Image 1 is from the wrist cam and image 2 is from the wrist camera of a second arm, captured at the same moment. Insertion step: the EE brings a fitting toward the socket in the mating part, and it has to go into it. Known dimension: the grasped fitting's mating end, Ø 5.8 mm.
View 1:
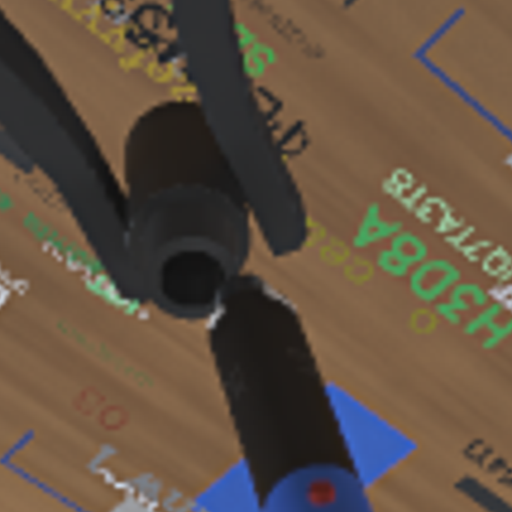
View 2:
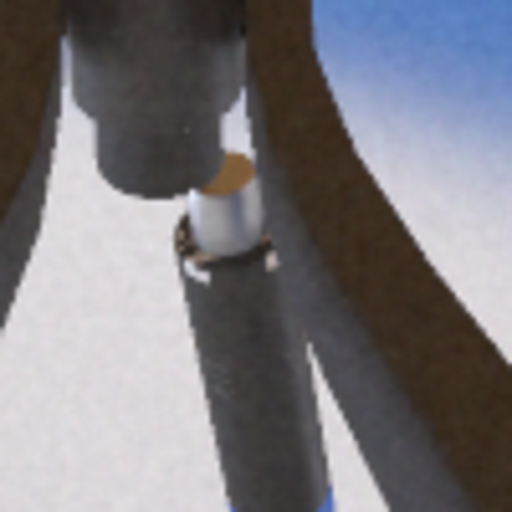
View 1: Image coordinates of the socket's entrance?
(192,279)
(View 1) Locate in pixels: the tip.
(242,298)
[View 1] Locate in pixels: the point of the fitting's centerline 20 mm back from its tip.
(282,414)
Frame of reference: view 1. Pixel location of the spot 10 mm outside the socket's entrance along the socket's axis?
(196,338)
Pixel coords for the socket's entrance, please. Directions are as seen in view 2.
(160,159)
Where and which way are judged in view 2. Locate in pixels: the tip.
(219,173)
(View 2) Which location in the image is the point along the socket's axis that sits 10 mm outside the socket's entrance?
(164,263)
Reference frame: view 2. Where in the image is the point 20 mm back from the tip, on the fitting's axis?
(255,364)
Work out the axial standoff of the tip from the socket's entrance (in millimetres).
3 mm
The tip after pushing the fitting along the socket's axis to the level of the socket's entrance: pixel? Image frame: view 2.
(218,141)
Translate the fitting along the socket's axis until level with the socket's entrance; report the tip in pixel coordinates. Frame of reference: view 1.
(240,280)
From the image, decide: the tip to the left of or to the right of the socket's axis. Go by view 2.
right
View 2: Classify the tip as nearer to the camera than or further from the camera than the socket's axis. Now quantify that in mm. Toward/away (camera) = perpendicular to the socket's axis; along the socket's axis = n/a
further, 2 mm
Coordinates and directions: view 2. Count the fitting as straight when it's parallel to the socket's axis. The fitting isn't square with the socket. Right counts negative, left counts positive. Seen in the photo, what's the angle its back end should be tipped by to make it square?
7°
